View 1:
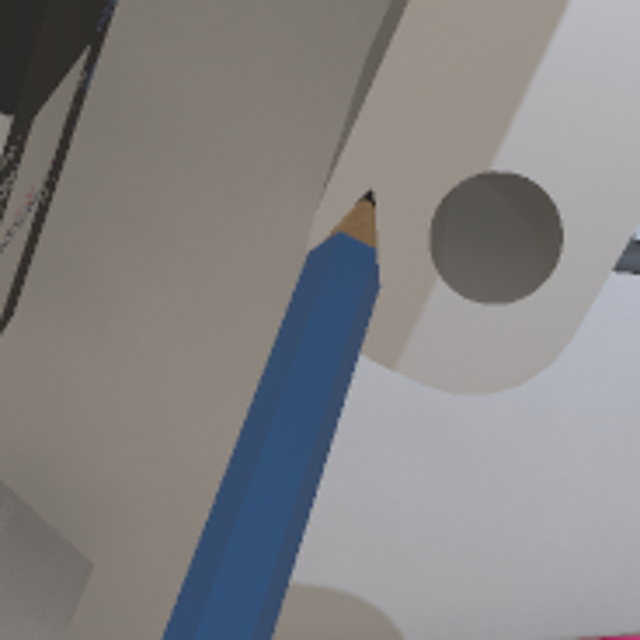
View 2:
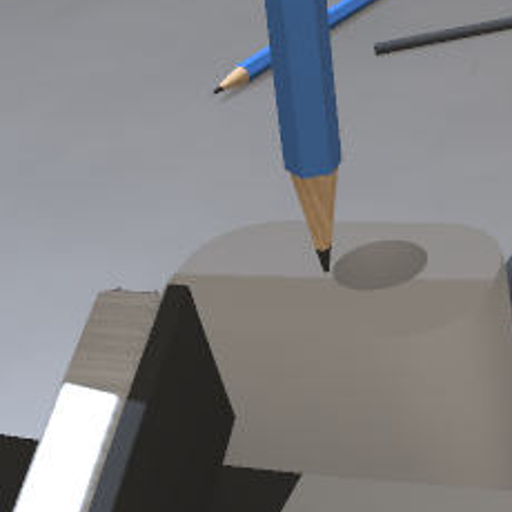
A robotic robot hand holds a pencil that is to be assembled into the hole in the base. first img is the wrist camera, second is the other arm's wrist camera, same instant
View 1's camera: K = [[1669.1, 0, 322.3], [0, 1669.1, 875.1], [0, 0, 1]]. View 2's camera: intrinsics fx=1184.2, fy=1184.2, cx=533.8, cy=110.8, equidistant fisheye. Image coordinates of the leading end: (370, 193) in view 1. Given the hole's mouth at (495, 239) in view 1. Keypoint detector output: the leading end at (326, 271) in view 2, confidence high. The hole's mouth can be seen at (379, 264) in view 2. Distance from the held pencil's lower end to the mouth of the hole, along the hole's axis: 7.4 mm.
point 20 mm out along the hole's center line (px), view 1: (487, 321)
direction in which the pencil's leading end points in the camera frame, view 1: [0.17, -0.72, 0.67]
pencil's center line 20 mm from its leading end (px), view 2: (309, 131)
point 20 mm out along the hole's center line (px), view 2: (353, 135)
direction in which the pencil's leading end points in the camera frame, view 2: [0.02, 0.90, 0.43]
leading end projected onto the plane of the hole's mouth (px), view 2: (337, 319)
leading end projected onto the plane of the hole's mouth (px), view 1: (377, 167)
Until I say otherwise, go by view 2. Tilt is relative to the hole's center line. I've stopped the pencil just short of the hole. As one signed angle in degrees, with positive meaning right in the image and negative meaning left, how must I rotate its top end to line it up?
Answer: -5°
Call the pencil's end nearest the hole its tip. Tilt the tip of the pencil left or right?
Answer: Right
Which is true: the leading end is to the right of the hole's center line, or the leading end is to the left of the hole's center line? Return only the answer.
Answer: left
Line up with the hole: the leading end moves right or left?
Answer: right
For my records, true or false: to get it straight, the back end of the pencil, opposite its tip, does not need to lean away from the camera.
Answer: False
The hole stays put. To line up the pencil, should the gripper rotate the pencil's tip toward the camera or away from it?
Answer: Rotate the tip 3° toward the camera.
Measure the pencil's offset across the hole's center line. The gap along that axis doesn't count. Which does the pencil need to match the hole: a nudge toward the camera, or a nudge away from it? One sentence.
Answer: It needs a nudge away from the camera.
